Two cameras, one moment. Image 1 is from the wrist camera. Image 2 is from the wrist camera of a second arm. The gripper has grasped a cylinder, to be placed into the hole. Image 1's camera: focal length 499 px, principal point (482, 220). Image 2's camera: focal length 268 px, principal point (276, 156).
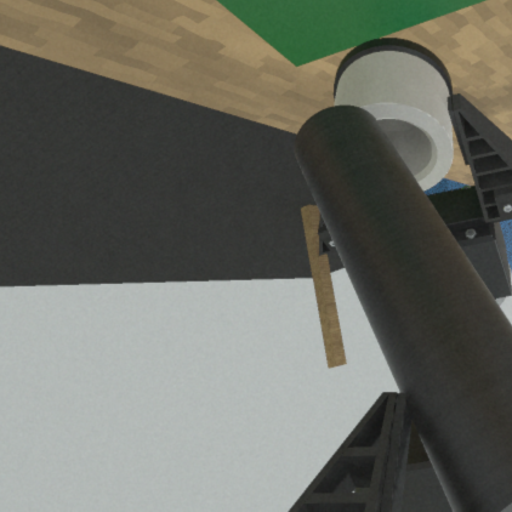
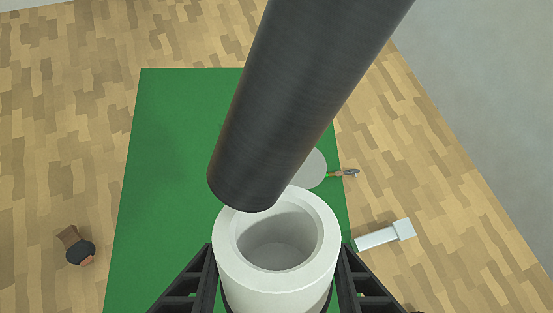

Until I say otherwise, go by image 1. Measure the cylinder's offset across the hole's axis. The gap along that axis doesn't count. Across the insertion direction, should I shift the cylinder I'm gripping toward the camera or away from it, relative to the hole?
I should shift it away from the camera.
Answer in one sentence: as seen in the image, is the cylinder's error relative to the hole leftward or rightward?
Its error is leftward.
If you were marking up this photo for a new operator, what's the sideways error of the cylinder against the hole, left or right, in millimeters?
Left, 18 mm
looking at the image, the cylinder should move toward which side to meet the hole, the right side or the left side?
the right side
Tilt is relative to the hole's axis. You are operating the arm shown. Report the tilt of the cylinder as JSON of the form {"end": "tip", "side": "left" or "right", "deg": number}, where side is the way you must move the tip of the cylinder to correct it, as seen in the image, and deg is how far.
{"end": "tip", "side": "right", "deg": 22.5}
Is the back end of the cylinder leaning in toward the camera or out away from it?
toward
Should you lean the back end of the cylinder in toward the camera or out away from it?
away
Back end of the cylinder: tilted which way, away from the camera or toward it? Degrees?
Toward the camera, 7.3°
